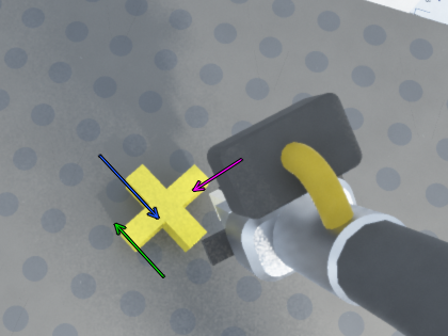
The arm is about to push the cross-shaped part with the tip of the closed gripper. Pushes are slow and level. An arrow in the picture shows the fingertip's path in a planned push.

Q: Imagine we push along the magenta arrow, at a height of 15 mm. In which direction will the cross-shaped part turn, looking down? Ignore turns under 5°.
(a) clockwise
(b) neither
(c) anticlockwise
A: b

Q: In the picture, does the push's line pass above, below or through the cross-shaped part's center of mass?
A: Through it

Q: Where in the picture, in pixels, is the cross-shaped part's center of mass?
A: (164, 209)

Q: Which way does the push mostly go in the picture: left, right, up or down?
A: left

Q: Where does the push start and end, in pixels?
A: From (241, 159) to (194, 190)
